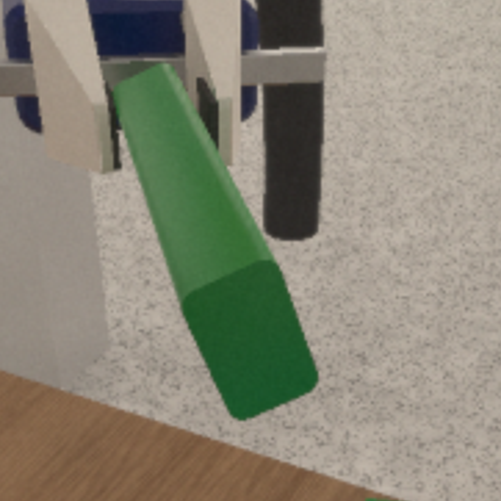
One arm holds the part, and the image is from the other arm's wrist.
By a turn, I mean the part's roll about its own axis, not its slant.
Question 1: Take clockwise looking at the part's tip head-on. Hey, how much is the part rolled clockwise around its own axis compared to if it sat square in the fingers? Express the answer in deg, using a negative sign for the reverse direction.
-21
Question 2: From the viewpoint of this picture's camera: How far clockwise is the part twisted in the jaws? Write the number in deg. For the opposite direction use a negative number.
-21
